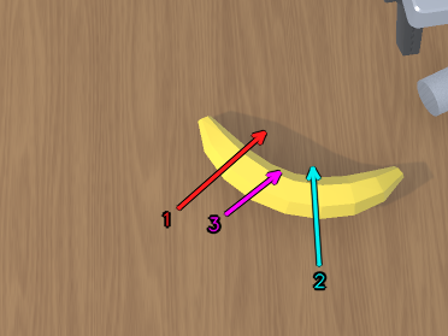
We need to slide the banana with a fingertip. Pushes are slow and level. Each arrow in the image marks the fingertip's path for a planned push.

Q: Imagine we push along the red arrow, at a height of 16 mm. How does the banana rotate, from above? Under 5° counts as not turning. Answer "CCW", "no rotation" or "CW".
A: CW
